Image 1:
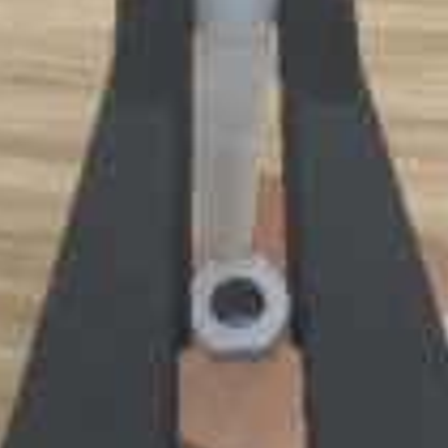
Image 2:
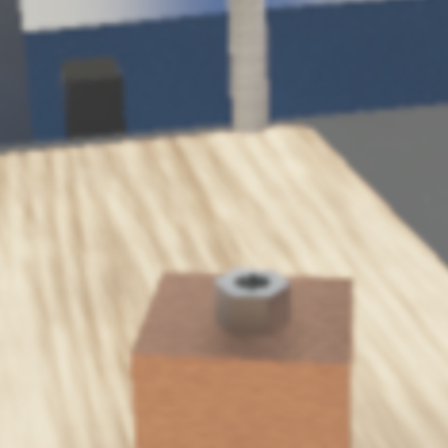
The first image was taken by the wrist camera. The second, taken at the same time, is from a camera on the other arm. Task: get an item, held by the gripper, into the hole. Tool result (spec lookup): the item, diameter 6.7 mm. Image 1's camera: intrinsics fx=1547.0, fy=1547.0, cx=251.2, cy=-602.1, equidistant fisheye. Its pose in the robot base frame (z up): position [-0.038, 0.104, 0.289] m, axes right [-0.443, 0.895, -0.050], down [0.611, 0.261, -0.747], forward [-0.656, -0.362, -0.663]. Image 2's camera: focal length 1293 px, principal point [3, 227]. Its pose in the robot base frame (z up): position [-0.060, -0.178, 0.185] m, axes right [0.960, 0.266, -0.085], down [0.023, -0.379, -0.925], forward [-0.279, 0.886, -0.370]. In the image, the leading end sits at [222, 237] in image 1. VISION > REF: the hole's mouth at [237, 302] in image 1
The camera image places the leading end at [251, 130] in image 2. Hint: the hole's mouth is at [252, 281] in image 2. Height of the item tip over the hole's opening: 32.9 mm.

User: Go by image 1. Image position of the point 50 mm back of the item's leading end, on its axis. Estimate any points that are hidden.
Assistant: [231, 81]

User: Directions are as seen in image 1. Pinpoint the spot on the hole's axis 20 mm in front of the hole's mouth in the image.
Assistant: [228, 264]

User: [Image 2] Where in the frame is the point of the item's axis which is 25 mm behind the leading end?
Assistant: [246, 3]

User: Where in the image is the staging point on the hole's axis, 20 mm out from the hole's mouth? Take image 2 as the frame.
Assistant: [250, 191]

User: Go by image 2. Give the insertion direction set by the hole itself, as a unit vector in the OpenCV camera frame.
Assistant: [0.08, 0.93, 0.37]

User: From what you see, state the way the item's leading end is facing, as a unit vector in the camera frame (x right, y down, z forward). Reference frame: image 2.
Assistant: [0.09, 0.95, 0.29]

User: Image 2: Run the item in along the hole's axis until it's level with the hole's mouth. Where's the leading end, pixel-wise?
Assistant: [253, 281]

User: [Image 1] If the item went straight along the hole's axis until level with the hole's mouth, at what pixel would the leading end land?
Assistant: [238, 305]

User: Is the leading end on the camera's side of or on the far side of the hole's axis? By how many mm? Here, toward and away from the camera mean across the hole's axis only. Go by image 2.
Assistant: 0 mm

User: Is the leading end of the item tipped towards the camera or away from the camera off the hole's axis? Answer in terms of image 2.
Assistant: Towards

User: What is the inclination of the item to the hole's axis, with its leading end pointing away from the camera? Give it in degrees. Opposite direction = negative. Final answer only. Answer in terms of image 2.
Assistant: -5

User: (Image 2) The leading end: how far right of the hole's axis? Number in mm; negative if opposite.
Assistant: 0

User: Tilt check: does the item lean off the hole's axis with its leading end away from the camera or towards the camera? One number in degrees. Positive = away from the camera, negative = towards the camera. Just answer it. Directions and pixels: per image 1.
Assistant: 1
